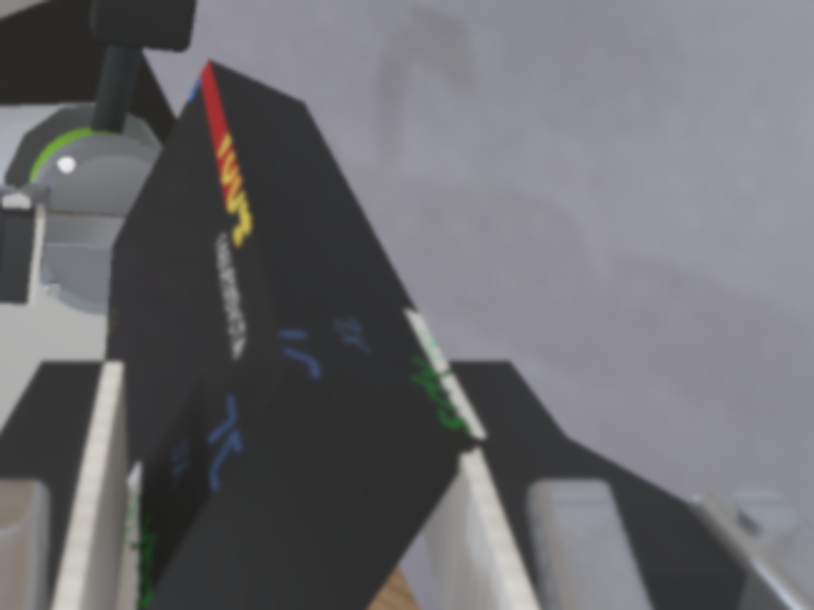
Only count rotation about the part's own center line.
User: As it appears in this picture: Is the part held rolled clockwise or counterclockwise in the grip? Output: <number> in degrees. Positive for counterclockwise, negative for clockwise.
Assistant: -27
